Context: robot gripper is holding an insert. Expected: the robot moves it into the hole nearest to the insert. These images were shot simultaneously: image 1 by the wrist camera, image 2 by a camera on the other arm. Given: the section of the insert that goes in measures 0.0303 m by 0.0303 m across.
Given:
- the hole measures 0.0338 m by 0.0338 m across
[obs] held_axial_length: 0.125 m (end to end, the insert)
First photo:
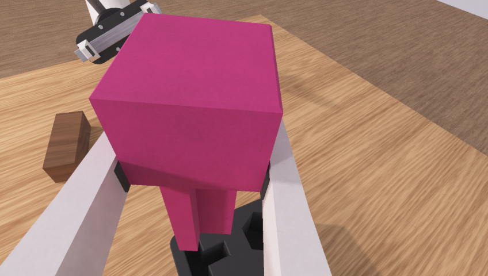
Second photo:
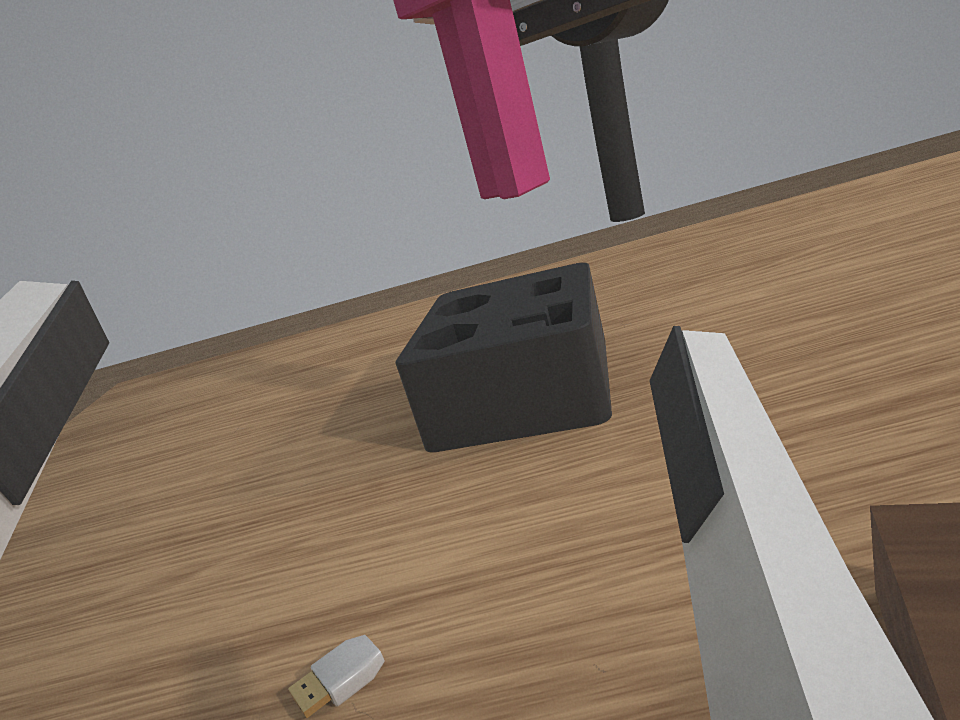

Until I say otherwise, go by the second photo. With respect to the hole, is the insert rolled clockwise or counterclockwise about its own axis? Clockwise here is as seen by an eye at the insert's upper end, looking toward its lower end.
clockwise
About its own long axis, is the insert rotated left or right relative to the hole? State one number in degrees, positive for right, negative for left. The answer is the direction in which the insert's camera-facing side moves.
-27
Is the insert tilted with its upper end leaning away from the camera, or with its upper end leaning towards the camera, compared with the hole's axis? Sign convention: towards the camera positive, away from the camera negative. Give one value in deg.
0
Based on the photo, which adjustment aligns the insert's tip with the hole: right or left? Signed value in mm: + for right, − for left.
0.1
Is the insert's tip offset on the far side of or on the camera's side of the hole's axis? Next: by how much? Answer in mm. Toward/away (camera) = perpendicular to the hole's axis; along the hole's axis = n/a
far side, 0.3 mm
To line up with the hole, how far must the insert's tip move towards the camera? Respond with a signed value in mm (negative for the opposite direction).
0.3
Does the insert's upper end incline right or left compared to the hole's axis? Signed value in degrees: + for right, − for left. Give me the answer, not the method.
0
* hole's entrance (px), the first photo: (208, 256)
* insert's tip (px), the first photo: (207, 227)
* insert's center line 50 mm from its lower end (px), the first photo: (205, 188)
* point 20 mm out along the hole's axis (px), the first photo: (208, 249)
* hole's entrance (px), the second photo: (540, 316)
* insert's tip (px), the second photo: (510, 193)
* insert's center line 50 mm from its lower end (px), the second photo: (484, 88)
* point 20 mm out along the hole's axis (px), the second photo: (531, 281)
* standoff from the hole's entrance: 66.0 mm
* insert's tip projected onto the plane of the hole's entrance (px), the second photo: (540, 316)
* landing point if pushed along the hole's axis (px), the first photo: (208, 257)
